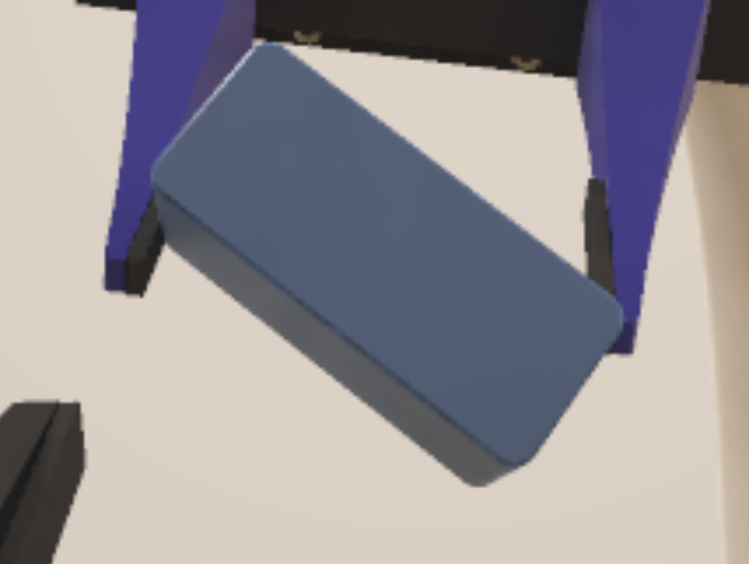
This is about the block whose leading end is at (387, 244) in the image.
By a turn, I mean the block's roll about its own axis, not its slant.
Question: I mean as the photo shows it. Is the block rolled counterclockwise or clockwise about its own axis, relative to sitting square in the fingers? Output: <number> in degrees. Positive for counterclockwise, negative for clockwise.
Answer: -30

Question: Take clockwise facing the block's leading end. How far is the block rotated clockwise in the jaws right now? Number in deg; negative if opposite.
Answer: +30

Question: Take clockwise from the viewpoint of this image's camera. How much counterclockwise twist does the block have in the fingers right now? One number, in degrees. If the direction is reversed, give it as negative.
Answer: -30
